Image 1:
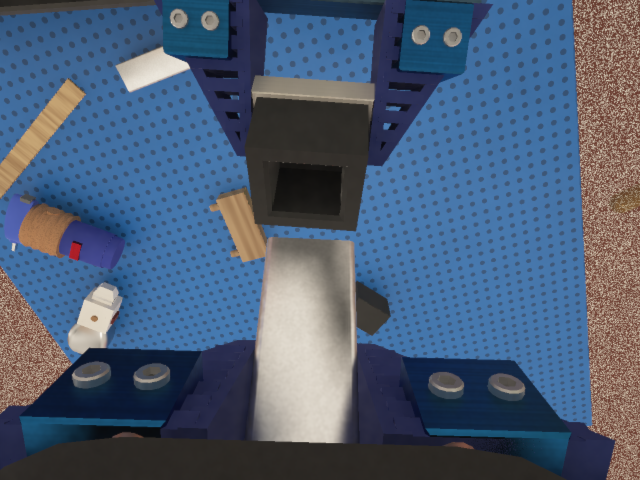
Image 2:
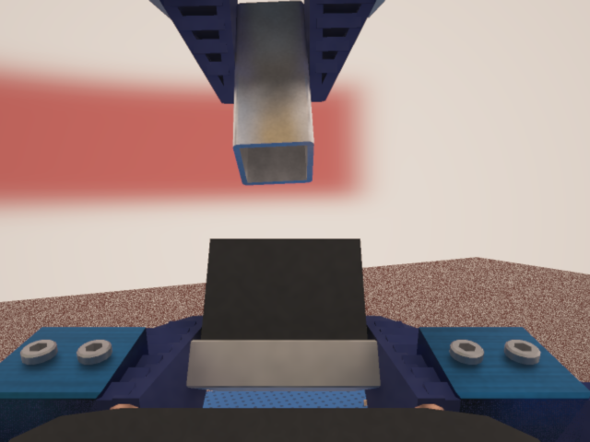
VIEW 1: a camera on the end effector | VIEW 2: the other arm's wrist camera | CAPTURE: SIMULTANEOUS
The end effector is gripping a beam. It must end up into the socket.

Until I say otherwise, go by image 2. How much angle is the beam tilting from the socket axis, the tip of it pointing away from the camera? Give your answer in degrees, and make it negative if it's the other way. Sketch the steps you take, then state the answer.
Tip at [275, 165]
50 mm back along its center line: [272, 31]
If it were straight, that would be at [278, 28]
The difference has a component of 2.8 px further from the camera
At about 2.64 px/mm, that's 2.8 / 2.64 = 1.1 mm
Its rear end leans asin(1.1 / 50) = 1° that way, so its tip points nearer to the camera
So: -1
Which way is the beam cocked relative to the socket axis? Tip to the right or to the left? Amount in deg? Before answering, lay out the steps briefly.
Tip at [275, 165]
50 mm back along its center line: [272, 31]
If it were straight, that would be at [278, 28]
The difference has a component of 6.6 px to the left
At about 3.18 px/mm, that's 6.6 / 3.18 = 2.1 mm
Its rear end leans asin(2.1 / 50) = 2° that way, so its tip points to the right
So: 2° right
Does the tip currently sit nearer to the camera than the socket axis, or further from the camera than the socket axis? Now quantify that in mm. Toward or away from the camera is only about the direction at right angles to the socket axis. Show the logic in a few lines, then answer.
Image 2: tip at [275, 165], socket at [286, 261]
Image 1: tip at [309, 262], socket at [305, 193]
Let g be the gap along the axis, d the offset away from image 2's camera, and s the offset to the right in image 2
s ≈ -3.2 mm
In image 2 it looks 25.4 mm out along the axis: 0.95 g - 0.31 d - 0.01 s = 25.4
In image 1 it looks 16.5 mm out along the axis: 0.74 g + 0.67 d + 0.07 s = 16.5
Solving: g = 25.6 mm, d = -3.3 mm
So: 3.3 mm nearer
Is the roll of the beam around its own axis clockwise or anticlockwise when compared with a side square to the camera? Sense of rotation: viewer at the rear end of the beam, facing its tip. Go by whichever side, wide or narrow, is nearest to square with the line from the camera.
clockwise
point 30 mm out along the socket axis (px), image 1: [295, 284]
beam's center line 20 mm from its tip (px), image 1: [306, 340]
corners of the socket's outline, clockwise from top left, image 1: [267, 164], [344, 170], [339, 218], [271, 213]
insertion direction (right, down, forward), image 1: [0.06, -0.80, 0.59]
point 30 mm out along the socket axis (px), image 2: [287, 158]
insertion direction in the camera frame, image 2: [0.00, 0.92, -0.40]
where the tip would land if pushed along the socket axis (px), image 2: [273, 257]
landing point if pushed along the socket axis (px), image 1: [317, 185]
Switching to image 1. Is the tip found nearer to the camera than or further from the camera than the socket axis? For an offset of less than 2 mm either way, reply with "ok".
nearer
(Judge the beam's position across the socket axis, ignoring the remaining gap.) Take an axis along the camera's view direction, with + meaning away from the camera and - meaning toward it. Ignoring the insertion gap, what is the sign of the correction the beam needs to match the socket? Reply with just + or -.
+
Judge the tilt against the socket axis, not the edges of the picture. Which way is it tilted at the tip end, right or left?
left
